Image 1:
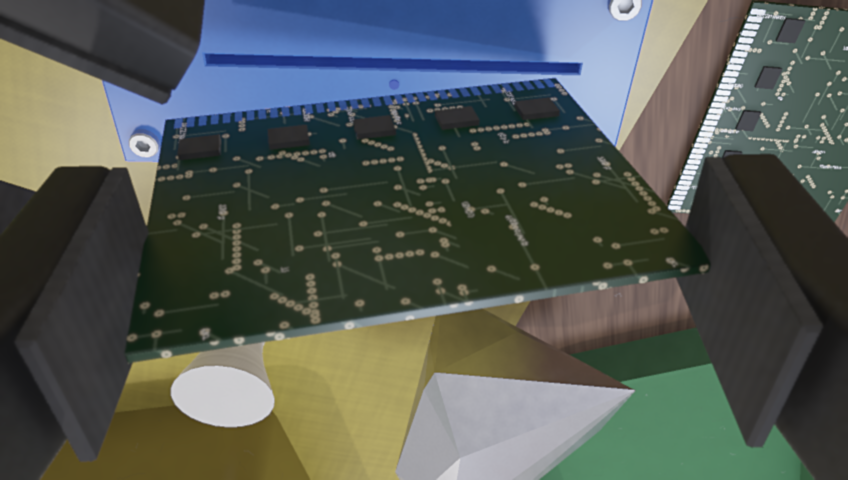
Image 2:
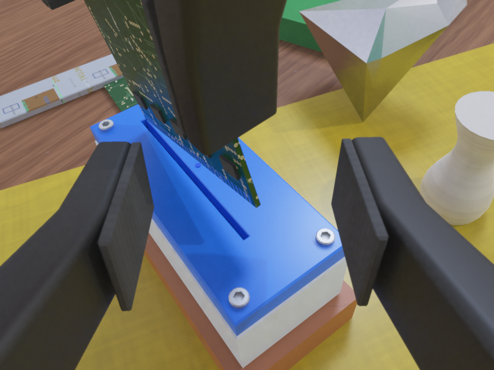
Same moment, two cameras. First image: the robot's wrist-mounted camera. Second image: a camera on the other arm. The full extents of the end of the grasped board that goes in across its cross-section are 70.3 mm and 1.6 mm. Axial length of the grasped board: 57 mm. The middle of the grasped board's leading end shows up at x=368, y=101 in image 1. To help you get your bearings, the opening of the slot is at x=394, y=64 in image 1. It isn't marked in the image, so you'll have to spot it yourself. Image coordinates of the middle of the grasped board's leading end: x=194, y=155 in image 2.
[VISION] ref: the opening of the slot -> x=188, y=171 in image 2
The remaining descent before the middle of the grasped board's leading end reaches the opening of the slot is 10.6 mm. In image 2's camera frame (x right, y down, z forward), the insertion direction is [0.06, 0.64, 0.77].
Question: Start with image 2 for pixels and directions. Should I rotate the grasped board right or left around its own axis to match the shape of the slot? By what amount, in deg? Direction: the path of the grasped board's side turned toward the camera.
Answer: Left, 3°

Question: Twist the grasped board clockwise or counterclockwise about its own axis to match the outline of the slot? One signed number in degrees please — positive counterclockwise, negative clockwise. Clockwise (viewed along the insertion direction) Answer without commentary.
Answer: -3

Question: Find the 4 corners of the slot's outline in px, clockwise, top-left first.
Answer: x=141, y=122, x=146, y=119, x=247, y=234, x=241, y=237

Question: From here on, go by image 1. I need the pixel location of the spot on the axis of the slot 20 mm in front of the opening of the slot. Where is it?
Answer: x=392, y=122

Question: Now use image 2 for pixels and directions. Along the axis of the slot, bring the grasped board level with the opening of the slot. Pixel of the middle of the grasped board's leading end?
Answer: x=198, y=176

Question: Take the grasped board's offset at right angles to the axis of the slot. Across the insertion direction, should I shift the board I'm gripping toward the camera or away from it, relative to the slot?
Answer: I should shift it away from the camera.

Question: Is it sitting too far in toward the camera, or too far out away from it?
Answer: Too far in toward the camera

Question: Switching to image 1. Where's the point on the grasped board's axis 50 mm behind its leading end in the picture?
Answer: x=426, y=272

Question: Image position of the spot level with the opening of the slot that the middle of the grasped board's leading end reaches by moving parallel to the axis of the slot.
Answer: x=370, y=72

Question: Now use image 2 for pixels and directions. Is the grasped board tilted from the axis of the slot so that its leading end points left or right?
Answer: Right

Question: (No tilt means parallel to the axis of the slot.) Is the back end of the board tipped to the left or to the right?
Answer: left

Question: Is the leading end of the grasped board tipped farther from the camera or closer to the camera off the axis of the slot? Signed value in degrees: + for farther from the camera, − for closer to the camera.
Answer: -8

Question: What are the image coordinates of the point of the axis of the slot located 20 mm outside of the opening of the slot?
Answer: x=177, y=129
